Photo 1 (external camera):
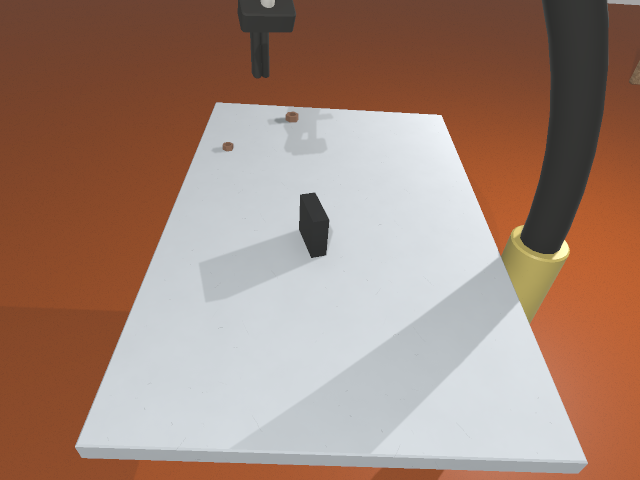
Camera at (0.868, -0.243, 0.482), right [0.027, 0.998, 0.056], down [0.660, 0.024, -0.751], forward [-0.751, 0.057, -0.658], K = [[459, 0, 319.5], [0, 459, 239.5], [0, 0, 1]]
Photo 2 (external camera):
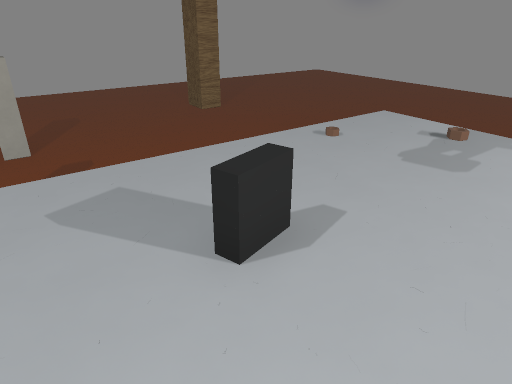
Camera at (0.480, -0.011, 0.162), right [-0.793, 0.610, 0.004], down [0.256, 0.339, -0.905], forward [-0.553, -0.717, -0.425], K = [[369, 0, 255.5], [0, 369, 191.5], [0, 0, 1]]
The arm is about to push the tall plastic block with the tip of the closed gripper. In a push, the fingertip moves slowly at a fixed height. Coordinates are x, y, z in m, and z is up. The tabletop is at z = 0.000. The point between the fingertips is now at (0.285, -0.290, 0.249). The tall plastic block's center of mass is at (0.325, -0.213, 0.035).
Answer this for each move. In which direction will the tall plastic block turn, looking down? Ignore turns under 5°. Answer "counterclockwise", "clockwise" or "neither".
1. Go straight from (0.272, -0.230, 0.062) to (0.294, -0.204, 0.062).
clockwise
